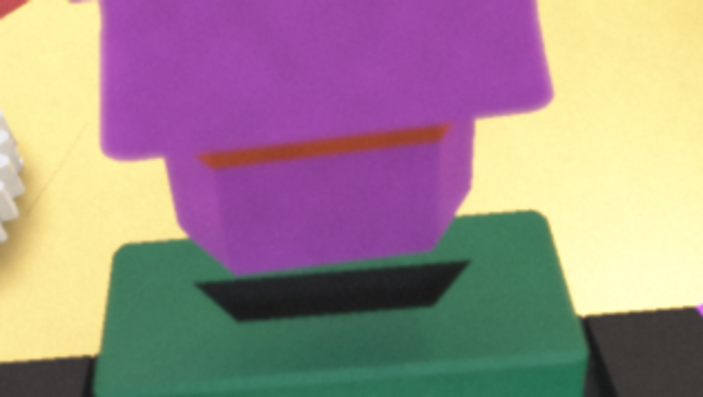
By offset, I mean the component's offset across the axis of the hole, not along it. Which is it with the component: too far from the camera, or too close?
Too close to the camera, 1 mm.
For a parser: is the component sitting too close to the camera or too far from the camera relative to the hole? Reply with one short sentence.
It is too close to the camera.
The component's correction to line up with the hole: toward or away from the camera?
Away
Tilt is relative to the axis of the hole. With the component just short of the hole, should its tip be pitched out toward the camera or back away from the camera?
Out toward the camera
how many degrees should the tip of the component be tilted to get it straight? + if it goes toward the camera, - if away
+6.0°
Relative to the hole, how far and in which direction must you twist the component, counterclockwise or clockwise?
Twist it 3.8° clockwise.
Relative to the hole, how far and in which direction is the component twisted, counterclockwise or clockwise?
It's twisted 3.8° counterclockwise.
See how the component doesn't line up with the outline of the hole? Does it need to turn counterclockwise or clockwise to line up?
clockwise
